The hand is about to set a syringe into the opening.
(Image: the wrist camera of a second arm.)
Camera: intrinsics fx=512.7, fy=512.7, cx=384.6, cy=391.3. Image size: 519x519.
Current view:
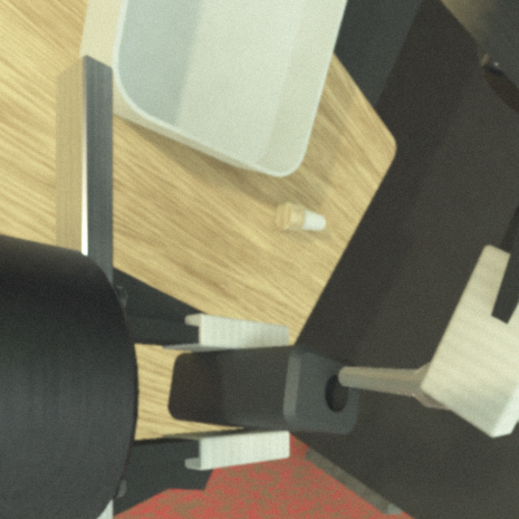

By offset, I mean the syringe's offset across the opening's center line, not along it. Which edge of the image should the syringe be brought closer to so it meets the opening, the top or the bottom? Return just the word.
bottom
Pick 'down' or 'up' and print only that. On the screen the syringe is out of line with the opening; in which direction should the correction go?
down
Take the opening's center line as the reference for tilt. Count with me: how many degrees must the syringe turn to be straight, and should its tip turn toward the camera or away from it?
2.5 degrees, toward the camera.
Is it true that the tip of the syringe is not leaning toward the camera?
Yes
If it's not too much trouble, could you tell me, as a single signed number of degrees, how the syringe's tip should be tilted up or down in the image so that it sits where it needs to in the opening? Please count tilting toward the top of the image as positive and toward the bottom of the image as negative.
-5.2°
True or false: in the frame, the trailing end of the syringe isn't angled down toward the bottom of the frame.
False
